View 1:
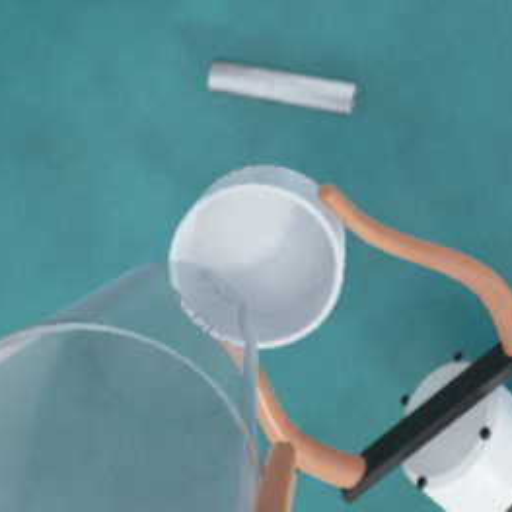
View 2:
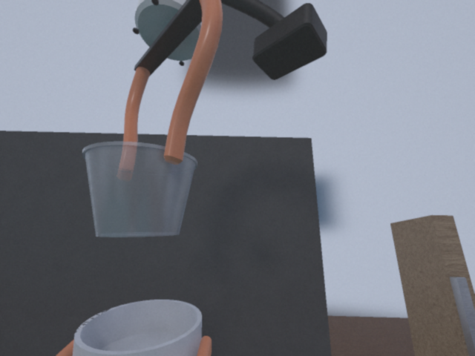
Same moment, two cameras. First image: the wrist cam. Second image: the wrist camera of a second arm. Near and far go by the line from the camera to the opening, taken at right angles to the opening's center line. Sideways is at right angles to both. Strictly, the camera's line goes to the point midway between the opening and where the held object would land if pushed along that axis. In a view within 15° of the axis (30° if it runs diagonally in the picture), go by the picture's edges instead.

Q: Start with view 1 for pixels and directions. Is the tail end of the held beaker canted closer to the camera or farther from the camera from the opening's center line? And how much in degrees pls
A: 0°
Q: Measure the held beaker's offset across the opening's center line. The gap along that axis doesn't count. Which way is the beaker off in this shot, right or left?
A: It's off to the left.
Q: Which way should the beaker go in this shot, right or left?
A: It should go right.
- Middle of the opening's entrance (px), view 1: (256, 267)
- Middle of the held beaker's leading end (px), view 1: (174, 340)
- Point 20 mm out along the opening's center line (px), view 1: (244, 295)
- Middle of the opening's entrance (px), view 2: (144, 319)
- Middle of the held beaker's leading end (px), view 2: (140, 234)
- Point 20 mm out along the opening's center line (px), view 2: (146, 283)
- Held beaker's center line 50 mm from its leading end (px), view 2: (144, 161)
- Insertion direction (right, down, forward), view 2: [0.00, 0.99, -0.15]
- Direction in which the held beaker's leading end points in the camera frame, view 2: [0.00, 0.99, -0.17]
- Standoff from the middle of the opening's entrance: 47.0 mm
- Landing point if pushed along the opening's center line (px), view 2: (135, 311)
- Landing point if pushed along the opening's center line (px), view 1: (215, 264)
